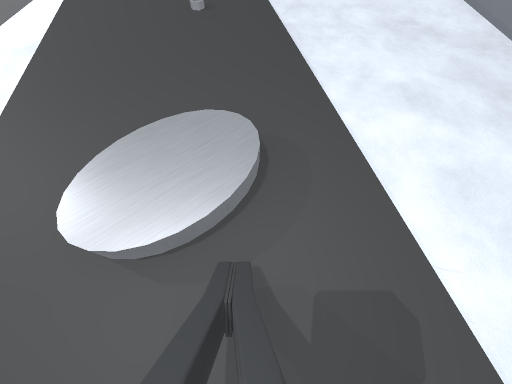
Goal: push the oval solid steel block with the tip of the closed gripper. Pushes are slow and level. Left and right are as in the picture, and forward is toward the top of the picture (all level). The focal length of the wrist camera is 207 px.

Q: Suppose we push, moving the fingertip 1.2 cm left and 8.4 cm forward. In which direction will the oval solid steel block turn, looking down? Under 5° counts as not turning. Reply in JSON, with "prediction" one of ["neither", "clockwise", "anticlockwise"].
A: {"prediction": "anticlockwise"}

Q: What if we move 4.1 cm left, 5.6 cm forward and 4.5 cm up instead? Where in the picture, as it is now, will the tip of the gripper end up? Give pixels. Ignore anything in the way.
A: (140, 127)

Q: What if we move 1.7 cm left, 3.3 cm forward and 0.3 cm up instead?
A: (206, 213)
